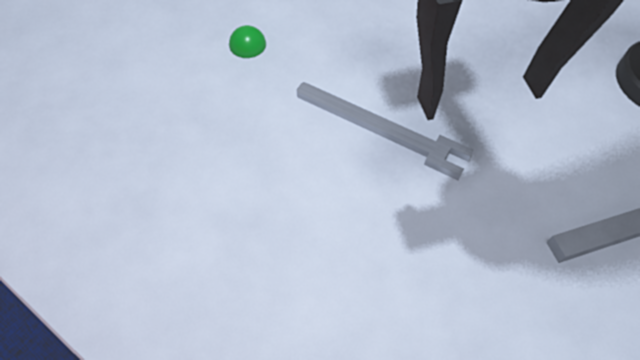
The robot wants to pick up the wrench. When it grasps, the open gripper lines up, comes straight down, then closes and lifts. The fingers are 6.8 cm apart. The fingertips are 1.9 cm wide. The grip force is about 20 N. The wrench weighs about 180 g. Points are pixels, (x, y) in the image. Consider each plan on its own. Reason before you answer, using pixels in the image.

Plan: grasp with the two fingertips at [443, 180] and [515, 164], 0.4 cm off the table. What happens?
Way in: clear.
The fingers overlap it by 0.5 cm from their tips.
They only catch its edge, so the first finger pushes it aside.
Answer: A finger catches its edge, and pushes it aside.

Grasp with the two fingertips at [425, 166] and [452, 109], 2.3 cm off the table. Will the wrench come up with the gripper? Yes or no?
Way in: clear.
Between the pads: nothing. They close 1.5 cm short of it.
Answer: No
